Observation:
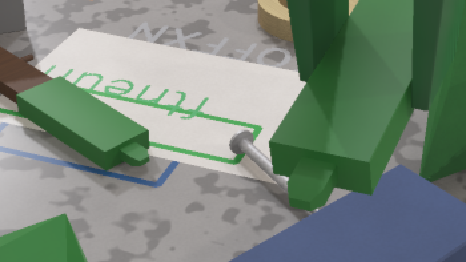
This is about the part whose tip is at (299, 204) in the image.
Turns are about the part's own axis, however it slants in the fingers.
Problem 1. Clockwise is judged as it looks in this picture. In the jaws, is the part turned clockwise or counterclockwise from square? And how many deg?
4° counterclockwise

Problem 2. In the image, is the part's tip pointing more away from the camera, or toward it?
toward
